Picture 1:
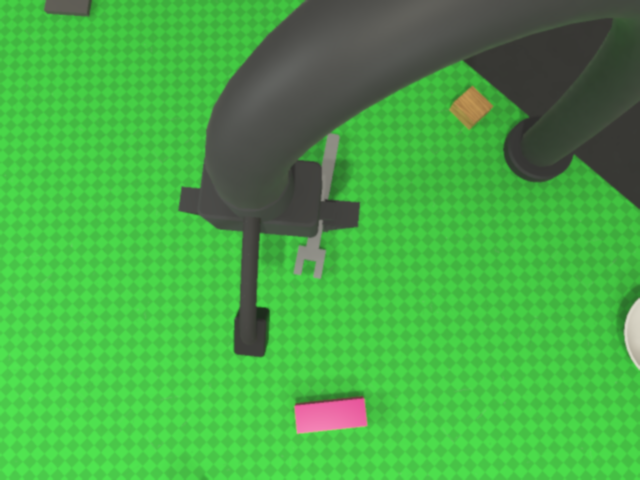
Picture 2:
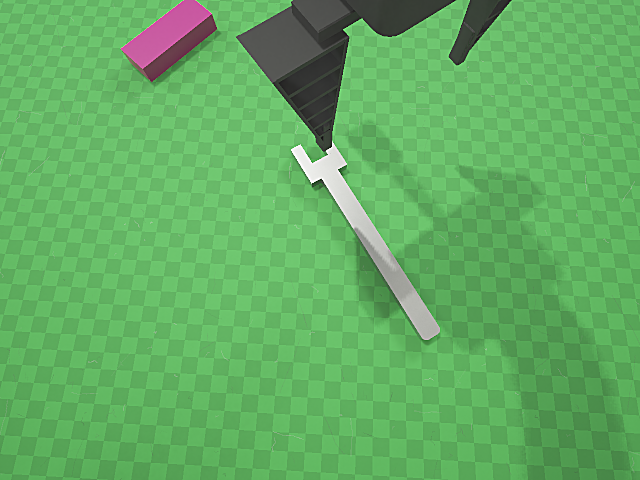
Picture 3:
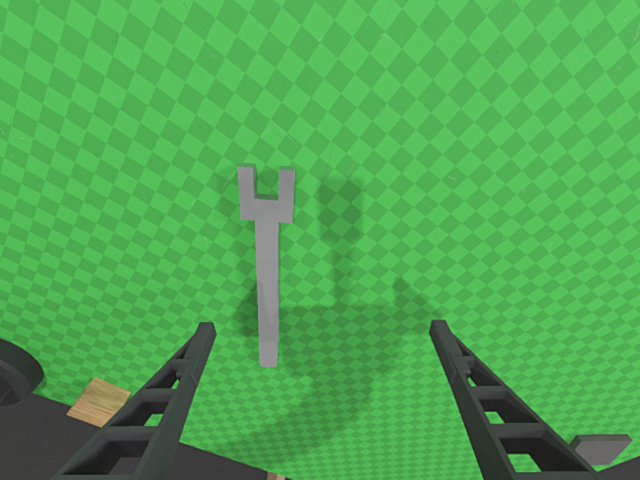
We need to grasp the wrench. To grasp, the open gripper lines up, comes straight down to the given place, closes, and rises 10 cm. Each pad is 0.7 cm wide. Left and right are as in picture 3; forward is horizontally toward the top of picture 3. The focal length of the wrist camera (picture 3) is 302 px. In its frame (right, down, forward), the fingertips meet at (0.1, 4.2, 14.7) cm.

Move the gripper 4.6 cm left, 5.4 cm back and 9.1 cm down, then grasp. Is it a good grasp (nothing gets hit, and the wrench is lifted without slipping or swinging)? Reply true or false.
true

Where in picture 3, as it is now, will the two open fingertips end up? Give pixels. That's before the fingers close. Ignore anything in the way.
(203, 291) and (328, 289)

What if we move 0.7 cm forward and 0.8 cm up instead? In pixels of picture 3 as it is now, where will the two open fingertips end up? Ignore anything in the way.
(208, 330) and (437, 328)

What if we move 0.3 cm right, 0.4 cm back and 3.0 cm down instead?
(237, 294) and (417, 292)

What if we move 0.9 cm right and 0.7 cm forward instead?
(232, 317) and (452, 315)
